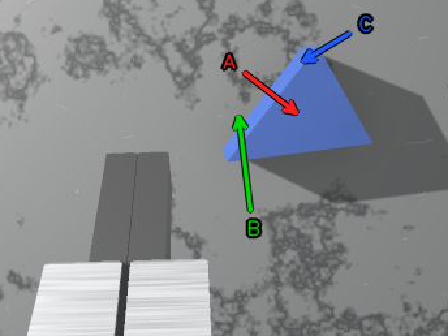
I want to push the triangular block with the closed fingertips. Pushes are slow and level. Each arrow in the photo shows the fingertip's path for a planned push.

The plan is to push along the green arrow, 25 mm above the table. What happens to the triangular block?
It slides, and turns clockwise by about 35° (seen from above).
